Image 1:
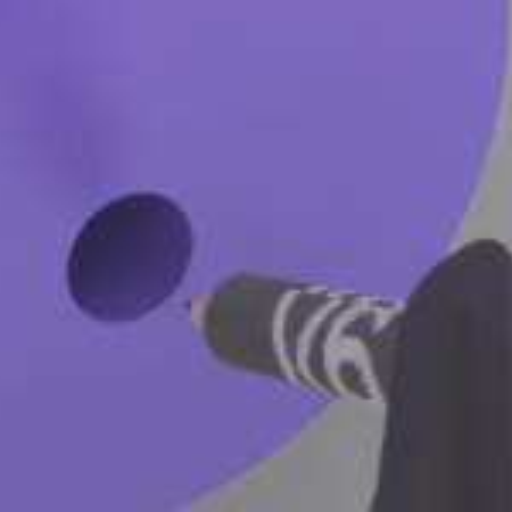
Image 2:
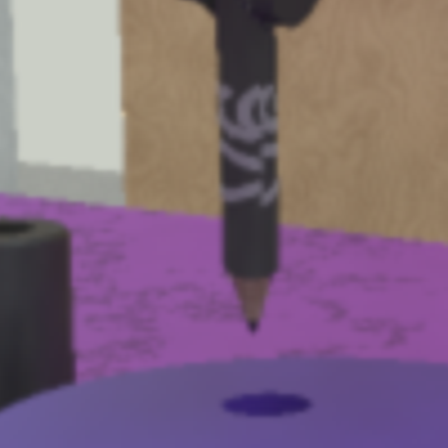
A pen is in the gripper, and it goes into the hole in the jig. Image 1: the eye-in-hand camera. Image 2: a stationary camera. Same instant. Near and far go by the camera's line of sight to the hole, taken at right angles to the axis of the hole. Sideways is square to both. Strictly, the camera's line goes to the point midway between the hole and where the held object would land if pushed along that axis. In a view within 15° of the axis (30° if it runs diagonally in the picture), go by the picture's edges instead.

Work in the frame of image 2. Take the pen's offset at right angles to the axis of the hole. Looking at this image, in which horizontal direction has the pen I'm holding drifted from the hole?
To the left.
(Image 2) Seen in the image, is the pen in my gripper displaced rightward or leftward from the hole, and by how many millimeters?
Leftward, 2 mm
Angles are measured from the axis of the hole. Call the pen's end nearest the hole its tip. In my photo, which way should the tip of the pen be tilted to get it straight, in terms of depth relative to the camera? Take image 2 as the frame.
Toward the camera
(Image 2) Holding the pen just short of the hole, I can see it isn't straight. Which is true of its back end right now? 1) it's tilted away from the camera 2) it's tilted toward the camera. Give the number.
2
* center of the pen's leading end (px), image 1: [188, 306]
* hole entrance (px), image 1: [130, 257]
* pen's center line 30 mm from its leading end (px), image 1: [333, 340]
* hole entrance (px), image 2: [266, 404]
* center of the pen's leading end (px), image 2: [253, 333]
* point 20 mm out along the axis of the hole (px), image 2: [265, 282]
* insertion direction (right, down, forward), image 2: [0.01, 0.98, 0.19]
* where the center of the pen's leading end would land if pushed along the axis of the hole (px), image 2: [254, 403]
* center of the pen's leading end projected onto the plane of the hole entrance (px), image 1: [146, 262]
